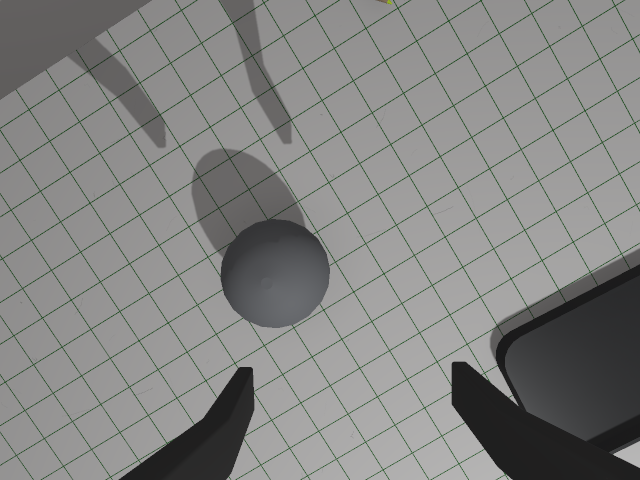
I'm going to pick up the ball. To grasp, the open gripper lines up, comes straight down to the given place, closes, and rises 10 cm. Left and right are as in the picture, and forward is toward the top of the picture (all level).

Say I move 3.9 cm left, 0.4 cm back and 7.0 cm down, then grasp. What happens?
It slips out as the fingers close.

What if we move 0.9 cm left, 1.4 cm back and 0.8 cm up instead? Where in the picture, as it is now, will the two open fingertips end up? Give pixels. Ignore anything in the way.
[221, 441] and [433, 436]

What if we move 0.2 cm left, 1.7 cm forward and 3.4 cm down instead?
[265, 313] and [416, 309]

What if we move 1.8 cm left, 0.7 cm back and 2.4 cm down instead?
[226, 373] and [386, 369]

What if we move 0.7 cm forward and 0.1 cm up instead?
[253, 371] and [454, 366]
